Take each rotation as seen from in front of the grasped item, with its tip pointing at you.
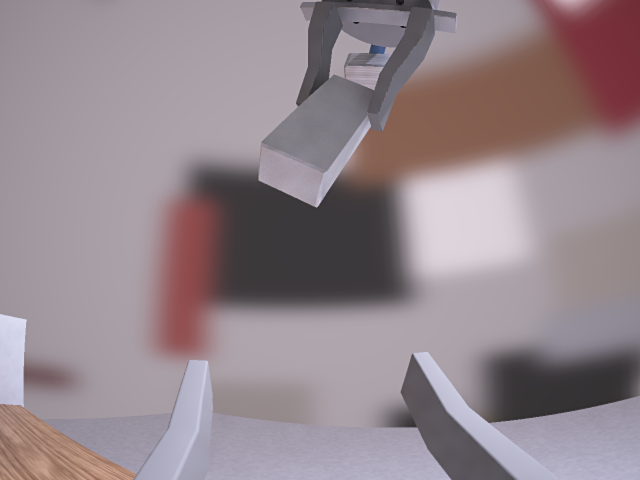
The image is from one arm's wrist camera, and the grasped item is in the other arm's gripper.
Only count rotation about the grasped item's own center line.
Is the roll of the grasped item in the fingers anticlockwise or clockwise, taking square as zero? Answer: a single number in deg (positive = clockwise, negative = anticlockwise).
16
